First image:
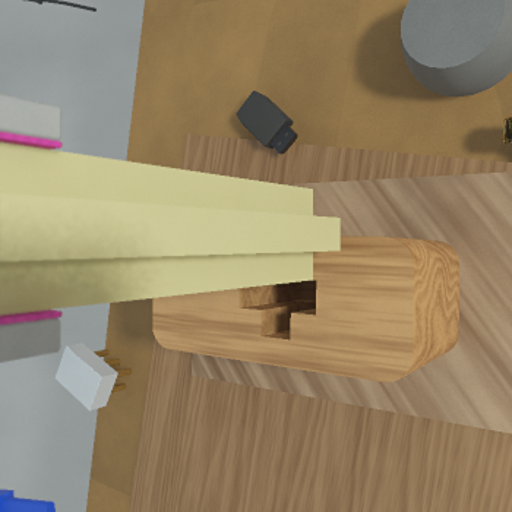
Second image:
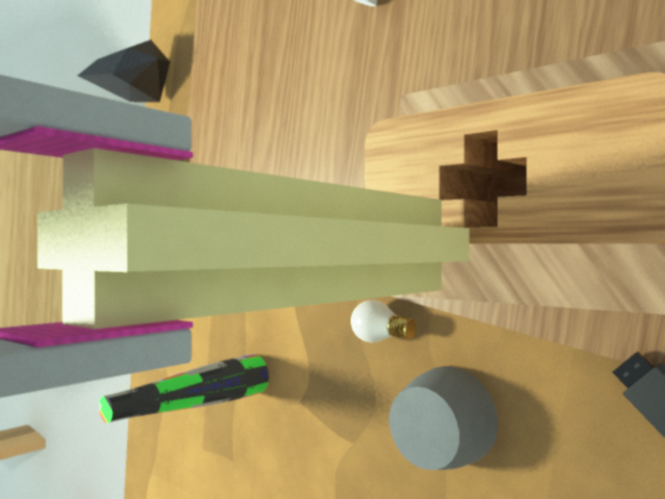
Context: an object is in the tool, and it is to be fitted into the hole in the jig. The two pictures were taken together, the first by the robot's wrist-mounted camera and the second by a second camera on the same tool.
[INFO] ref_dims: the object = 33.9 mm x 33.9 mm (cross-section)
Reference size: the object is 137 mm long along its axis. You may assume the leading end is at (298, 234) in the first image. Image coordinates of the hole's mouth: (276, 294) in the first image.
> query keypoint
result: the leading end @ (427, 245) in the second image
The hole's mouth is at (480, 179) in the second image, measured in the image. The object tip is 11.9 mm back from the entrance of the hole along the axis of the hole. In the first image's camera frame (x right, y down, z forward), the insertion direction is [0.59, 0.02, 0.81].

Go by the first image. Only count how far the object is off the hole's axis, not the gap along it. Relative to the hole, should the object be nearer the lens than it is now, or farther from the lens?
Farther

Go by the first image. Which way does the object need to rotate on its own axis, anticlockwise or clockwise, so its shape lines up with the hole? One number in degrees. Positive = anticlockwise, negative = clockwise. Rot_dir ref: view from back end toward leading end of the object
0

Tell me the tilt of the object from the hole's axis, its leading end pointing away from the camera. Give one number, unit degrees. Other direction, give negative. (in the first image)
-3

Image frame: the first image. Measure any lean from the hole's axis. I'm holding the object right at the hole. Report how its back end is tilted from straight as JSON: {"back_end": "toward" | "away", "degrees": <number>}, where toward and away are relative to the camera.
{"back_end": "away", "degrees": 3}

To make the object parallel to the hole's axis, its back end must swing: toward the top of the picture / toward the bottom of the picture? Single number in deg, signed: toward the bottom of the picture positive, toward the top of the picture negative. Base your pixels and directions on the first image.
-1

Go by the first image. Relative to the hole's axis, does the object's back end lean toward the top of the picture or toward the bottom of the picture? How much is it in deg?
Down, 1°
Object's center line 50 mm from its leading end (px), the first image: (219, 233)
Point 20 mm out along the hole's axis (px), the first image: (250, 297)
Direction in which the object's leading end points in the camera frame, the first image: [0.62, 0.00, 0.78]
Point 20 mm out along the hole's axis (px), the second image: (453, 175)
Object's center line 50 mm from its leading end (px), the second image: (348, 243)
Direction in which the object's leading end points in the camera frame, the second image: [0.62, 0.00, 0.78]
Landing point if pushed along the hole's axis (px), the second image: (443, 244)
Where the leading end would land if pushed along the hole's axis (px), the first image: (312, 235)

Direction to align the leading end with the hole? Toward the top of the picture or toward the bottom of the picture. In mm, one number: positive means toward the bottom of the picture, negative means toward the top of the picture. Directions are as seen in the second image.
-25.8

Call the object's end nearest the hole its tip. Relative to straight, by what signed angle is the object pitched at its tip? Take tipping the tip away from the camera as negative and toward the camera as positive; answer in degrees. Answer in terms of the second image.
-2°

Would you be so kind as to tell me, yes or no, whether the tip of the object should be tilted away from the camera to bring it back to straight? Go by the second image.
No
